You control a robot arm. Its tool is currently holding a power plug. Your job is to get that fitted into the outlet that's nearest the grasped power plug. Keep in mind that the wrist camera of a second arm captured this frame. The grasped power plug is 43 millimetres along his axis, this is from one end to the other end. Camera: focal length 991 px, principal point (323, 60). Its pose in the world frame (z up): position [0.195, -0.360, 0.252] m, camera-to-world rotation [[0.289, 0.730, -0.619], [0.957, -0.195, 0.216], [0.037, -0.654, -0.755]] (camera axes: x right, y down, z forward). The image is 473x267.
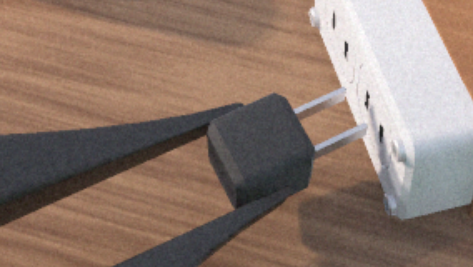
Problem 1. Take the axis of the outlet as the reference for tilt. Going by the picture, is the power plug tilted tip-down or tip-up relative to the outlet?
tip-up
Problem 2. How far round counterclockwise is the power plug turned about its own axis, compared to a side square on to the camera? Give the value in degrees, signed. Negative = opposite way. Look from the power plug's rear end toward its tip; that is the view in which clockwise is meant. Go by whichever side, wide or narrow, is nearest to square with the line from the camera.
+20
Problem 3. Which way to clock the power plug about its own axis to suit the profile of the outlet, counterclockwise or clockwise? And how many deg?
counterclockwise, 12 deg
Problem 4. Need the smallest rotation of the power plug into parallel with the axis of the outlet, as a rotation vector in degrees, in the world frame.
[-4, 0, -12]
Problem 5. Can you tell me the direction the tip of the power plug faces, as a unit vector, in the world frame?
[-0.21, 0.98, 0.08]
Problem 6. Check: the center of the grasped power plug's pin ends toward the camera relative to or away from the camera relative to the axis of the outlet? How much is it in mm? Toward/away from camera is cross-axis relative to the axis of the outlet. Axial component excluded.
toward, 2 mm
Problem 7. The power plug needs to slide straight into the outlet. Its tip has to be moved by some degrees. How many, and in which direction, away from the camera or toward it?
3 degrees, toward the camera.
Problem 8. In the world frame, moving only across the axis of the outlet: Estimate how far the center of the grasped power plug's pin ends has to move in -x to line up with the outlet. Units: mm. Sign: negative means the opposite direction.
-1
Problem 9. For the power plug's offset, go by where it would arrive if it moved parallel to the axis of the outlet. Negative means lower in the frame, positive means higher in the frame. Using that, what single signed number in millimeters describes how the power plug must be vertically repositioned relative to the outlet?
-3 mm
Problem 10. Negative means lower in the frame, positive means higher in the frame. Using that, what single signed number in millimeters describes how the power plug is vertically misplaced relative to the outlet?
+3 mm
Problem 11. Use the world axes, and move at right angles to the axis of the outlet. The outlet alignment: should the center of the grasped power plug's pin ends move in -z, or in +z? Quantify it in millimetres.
-z, 3 mm
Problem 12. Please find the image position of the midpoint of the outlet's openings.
(374, 116)
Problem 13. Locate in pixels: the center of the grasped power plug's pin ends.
(355, 110)
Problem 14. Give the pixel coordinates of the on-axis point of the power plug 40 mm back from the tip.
(231, 168)
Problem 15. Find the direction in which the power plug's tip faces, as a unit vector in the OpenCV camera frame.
[0.88, -0.39, 0.28]
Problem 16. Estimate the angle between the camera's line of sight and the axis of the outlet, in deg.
75 deg
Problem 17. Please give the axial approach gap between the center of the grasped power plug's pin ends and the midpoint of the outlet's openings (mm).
5 mm
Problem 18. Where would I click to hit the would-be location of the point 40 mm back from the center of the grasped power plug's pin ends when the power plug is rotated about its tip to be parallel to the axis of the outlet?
(220, 139)
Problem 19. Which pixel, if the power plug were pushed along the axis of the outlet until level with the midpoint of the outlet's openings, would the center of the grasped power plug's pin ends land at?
(373, 106)
